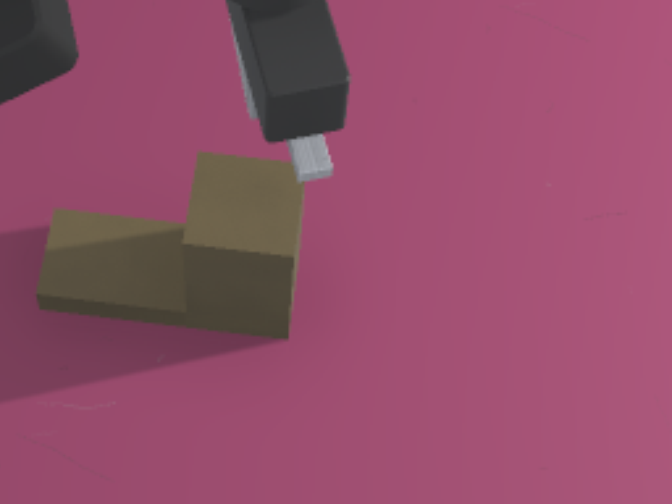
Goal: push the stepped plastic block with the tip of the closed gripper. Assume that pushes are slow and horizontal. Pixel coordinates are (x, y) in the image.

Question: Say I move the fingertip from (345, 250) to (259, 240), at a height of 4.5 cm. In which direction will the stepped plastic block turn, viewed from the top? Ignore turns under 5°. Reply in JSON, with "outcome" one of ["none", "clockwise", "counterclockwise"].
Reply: {"outcome": "none"}
